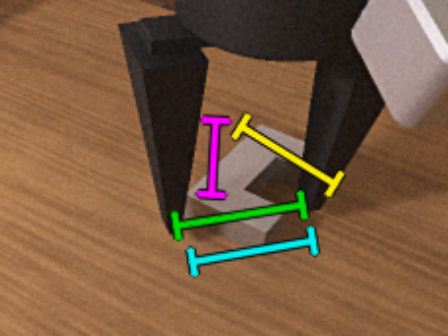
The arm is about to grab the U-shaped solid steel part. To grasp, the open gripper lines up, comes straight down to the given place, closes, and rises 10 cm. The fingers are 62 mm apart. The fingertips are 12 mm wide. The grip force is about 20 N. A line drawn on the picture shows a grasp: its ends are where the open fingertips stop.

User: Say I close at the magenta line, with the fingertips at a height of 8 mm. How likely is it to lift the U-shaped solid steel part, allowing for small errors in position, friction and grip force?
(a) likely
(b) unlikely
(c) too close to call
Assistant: b
